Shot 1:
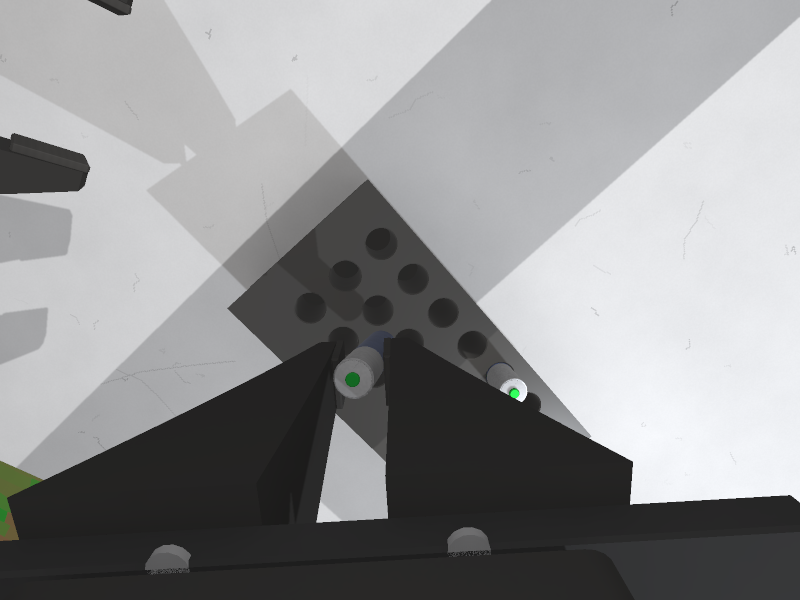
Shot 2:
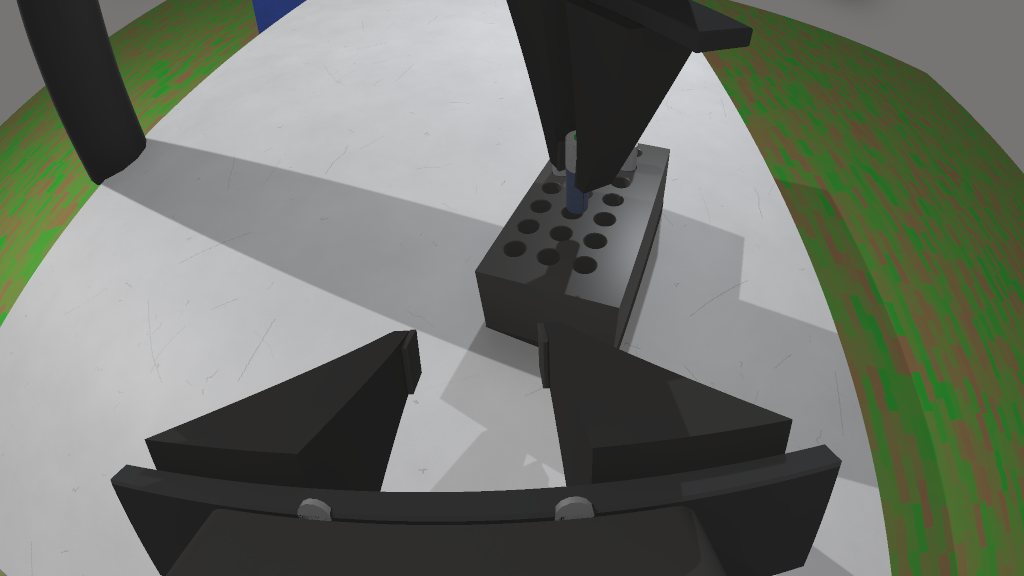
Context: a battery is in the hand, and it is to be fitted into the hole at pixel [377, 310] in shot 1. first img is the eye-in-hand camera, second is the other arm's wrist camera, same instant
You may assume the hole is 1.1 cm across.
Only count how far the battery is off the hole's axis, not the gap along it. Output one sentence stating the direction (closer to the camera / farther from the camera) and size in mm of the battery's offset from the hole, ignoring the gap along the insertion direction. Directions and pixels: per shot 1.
The battery is 9 mm farther from the camera.

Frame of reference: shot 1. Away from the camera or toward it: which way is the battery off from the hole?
away

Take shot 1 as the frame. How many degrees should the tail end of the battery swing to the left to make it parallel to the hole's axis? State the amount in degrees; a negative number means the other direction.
-11.1

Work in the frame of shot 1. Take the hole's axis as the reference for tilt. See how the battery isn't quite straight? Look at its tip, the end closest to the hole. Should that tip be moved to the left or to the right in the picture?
Left

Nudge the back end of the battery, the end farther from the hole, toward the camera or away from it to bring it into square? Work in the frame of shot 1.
Away from it

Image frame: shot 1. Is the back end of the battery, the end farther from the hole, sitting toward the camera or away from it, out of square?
Toward the camera
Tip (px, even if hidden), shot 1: [381, 345]
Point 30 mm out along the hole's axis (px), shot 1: [382, 333]
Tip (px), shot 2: [577, 205]
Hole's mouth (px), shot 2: [561, 233]
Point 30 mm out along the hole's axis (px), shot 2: [559, 182]
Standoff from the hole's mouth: 13 mm
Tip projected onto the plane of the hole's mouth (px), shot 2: [577, 226]
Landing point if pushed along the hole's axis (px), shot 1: [379, 335]

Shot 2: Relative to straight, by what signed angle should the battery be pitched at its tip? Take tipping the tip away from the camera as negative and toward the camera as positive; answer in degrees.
+14.4°

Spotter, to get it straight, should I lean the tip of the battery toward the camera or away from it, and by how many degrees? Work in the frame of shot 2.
Toward the camera, 14.4°
